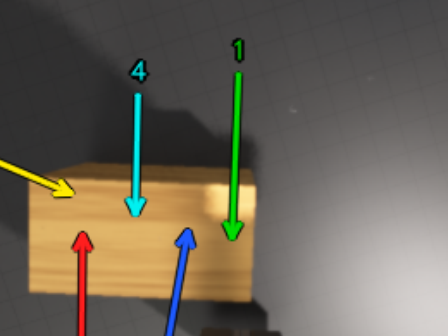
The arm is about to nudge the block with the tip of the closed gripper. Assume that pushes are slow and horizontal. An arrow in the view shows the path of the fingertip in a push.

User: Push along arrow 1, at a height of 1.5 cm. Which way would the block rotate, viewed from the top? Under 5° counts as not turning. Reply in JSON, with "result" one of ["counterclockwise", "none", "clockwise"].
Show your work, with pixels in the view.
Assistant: The push goes from [238, 74] to [232, 237].
In the view, it goes mostly down.
The center of mass is at [156, 221].
The push's line passes right of the center of mass.
Pushing down, right of the center of mass, turns it clockwise.
Answer: {"result": "clockwise"}
